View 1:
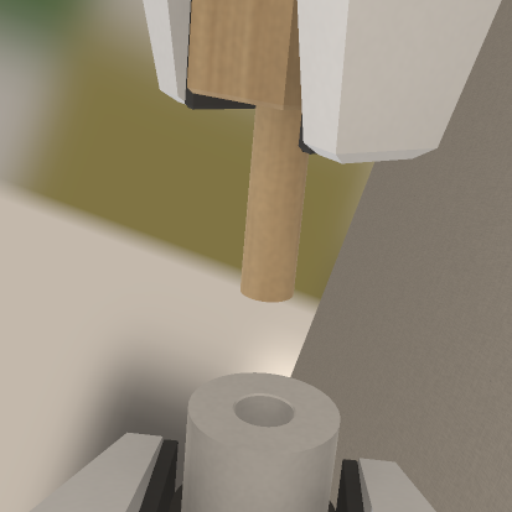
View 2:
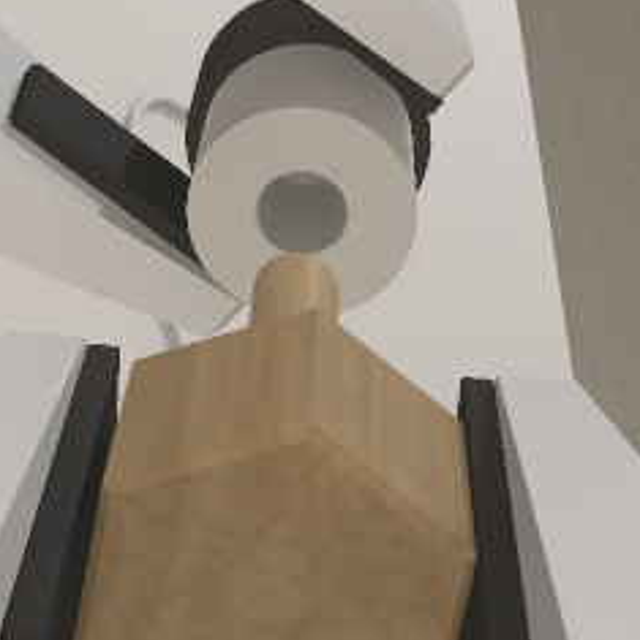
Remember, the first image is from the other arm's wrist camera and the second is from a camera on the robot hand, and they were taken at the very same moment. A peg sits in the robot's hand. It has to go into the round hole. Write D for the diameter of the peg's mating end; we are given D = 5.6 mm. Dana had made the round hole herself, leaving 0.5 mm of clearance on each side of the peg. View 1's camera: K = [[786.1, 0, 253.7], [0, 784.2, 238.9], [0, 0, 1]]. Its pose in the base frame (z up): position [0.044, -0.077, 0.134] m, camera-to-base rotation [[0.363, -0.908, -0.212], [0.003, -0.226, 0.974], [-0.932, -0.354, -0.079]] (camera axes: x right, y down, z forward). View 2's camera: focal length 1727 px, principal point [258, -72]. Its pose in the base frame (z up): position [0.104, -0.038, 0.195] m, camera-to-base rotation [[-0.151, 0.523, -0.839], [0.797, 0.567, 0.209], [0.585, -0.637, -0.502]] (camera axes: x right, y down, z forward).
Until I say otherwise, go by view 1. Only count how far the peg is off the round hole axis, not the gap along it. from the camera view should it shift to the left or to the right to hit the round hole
to the right

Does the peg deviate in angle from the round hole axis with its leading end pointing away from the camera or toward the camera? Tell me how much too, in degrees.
0°

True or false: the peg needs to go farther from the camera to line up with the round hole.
True

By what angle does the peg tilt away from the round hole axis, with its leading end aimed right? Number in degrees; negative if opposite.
0
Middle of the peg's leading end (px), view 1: [266, 291]
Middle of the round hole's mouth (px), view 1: [264, 409]
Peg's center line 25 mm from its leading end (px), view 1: [290, 47]
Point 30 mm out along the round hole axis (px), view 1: [291, 144]
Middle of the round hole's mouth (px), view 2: [301, 214]
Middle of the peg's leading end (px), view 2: [295, 291]
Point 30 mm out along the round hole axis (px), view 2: [283, 439]
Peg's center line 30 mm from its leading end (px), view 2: [272, 580]
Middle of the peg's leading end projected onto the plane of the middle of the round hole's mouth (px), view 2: [303, 199]
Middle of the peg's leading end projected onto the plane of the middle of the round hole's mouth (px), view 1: [255, 411]
